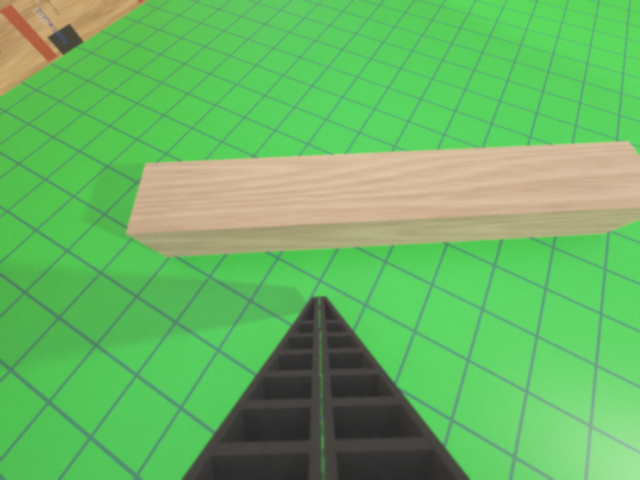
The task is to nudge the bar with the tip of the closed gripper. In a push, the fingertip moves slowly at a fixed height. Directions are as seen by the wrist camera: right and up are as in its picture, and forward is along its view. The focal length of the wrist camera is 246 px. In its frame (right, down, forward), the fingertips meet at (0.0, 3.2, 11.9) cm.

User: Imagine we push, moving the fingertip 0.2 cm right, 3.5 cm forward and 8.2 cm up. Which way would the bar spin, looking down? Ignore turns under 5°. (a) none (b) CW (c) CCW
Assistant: b
